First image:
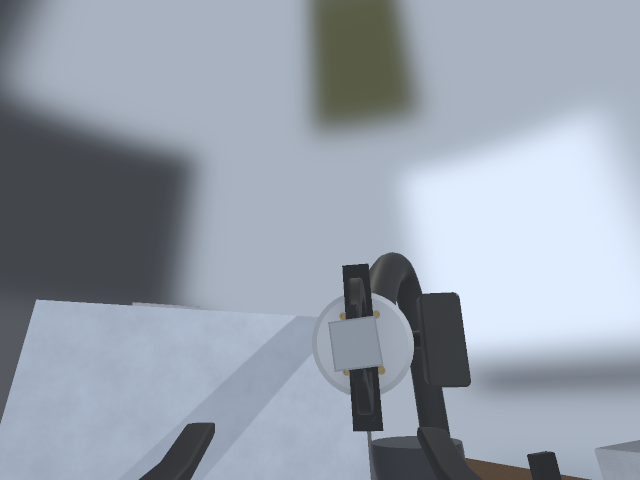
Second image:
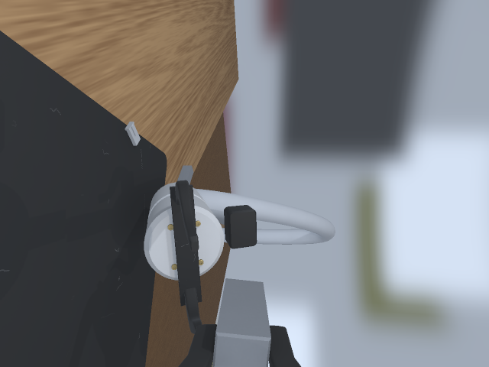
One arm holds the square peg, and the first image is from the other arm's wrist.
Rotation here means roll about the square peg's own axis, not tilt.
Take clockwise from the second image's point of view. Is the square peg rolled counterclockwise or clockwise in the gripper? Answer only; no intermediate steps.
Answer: Clockwise
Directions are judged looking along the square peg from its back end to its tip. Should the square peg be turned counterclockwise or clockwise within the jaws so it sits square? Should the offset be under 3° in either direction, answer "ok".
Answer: Counterclockwise
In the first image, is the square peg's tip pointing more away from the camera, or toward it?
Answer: Toward
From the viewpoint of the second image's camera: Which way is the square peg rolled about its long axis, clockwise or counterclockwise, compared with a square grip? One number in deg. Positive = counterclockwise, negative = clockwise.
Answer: -4.7
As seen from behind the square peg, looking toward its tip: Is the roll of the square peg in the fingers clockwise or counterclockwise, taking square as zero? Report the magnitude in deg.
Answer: Clockwise, 4.7°
